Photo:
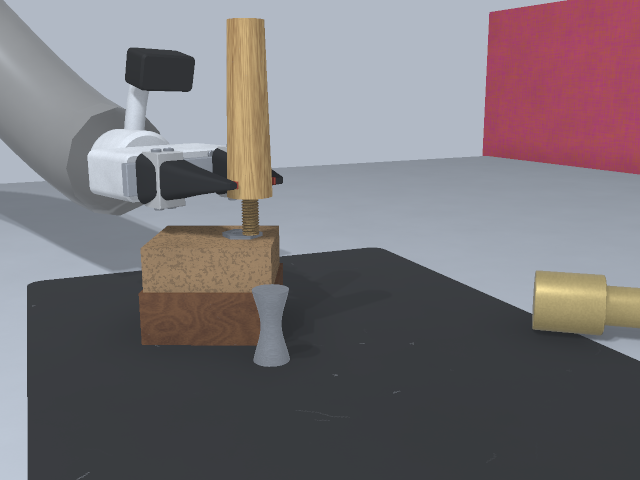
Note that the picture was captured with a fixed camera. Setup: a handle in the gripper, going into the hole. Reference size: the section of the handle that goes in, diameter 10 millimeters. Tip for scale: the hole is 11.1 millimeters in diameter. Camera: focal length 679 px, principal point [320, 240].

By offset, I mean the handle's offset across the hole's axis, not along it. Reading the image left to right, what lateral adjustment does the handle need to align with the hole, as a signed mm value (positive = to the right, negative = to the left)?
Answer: -5 mm

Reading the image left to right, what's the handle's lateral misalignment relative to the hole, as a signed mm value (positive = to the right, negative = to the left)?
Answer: +5 mm

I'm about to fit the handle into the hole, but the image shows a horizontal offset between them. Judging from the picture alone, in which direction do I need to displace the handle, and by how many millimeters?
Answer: Left, 5 mm.
